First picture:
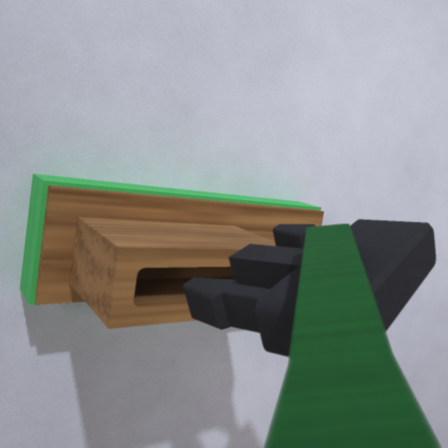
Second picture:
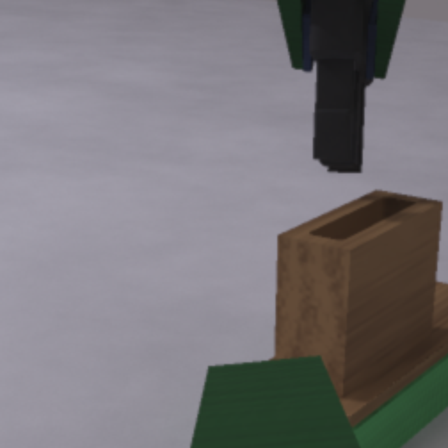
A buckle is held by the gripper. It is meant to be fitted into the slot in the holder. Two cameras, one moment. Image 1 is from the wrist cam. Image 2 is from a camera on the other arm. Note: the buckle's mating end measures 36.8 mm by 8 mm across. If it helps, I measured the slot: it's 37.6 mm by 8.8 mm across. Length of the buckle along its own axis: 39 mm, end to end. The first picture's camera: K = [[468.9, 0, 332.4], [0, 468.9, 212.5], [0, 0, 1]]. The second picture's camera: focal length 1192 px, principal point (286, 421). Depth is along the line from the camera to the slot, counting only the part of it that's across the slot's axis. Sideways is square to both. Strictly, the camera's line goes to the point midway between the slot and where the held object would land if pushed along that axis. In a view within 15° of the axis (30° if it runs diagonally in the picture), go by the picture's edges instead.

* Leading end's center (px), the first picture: (241, 266)
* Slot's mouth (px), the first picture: (214, 284)
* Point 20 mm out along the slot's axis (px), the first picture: (258, 311)
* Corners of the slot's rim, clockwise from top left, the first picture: (137, 267), (279, 265), (274, 297), (132, 307)
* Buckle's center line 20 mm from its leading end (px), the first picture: (315, 275)
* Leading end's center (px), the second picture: (338, 166)
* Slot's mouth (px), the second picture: (364, 217)
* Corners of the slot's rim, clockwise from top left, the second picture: (306, 233), (384, 196), (418, 202), (341, 241)
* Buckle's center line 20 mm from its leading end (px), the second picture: (342, 74)
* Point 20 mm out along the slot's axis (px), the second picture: (369, 127)
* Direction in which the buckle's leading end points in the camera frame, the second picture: [-0.04, 0.99, 0.12]
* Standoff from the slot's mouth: 10.4 mm
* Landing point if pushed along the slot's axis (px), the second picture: (336, 211)
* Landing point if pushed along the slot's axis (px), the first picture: (219, 254)
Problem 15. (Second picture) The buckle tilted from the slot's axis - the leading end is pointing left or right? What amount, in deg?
0°
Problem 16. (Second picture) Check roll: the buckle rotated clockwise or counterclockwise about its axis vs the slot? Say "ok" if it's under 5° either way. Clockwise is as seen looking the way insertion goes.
Counterclockwise
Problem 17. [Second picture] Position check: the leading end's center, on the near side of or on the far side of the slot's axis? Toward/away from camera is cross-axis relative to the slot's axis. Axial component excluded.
Far side
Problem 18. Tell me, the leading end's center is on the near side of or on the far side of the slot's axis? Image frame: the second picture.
Far side
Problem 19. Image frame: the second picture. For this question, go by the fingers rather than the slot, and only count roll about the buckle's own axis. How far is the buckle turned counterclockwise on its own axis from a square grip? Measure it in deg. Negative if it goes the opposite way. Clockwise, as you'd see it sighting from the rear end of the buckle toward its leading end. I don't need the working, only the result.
-1
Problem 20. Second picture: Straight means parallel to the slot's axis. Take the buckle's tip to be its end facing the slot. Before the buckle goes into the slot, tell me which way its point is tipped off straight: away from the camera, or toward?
Toward
